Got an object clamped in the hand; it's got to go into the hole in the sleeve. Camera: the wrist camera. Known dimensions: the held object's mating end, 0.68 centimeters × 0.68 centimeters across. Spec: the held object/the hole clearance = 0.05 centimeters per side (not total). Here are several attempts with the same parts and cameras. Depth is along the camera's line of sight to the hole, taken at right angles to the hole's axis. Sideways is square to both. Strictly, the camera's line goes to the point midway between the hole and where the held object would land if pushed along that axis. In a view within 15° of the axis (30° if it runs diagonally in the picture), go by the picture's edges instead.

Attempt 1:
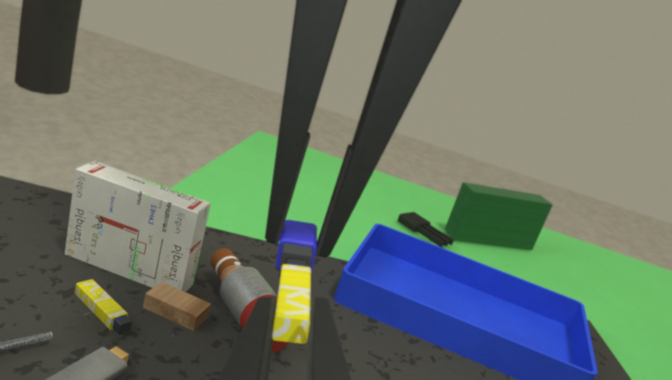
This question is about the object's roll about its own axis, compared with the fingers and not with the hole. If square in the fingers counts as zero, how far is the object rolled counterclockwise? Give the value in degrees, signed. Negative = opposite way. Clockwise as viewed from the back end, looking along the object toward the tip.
-7
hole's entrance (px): (295, 267)
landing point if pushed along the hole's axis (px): (296, 264)
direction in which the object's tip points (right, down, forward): [-0.03, -0.30, 0.95]

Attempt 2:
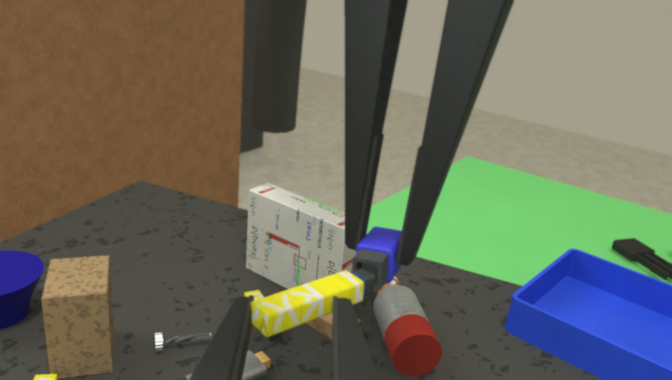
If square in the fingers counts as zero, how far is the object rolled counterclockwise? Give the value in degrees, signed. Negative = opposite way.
-2
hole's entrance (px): (366, 273)
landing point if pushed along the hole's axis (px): (372, 274)
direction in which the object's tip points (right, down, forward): [0.80, -0.18, 0.58]

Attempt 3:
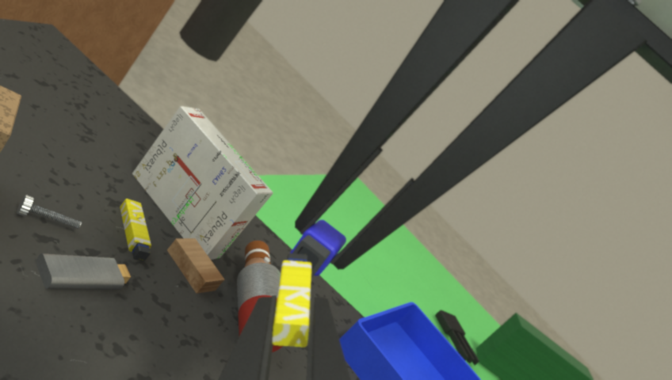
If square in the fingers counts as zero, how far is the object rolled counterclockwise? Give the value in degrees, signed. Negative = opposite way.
-4
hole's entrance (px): (305, 260)
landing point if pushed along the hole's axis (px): (300, 259)
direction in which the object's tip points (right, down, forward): [-0.02, -0.39, 0.92]

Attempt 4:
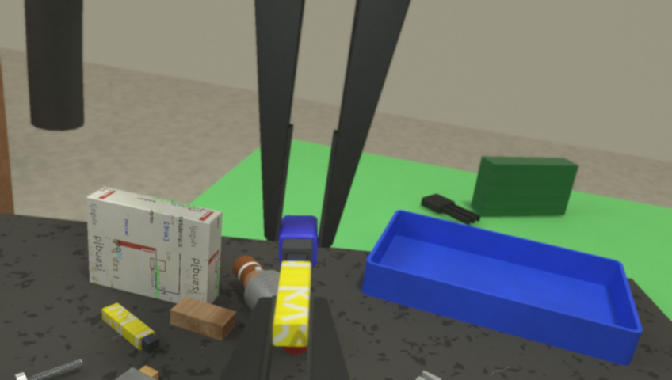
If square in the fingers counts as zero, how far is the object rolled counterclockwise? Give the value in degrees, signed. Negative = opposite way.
0
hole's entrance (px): (297, 261)
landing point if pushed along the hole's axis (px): (297, 261)
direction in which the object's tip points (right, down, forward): [-0.02, -0.39, 0.92]
